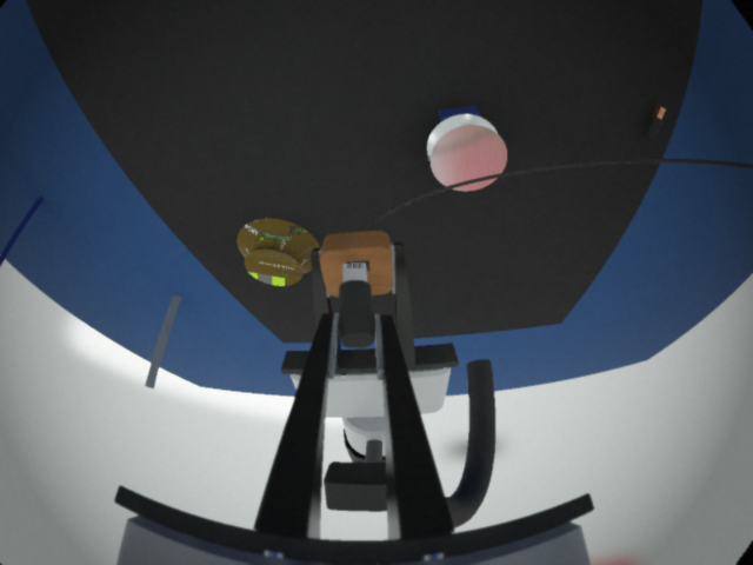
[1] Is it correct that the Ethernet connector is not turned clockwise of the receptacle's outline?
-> No
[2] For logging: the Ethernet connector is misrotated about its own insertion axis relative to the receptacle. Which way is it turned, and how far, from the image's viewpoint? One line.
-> clockwise 7 degrees
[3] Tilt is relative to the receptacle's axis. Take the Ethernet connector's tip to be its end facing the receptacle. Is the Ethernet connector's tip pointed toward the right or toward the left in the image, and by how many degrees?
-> Toward the left, 4°
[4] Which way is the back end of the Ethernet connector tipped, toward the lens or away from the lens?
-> Away from the lens
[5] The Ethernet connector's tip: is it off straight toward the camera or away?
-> Toward, by 4°.
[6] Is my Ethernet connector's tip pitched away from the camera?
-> No.
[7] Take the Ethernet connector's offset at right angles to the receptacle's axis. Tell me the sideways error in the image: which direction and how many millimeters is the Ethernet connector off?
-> Left, 2.0 mm
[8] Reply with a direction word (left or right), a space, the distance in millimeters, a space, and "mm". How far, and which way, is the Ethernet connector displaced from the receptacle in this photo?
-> left 2.0 mm
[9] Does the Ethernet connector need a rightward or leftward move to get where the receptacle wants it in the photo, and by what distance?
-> Rightward, 2.0 mm
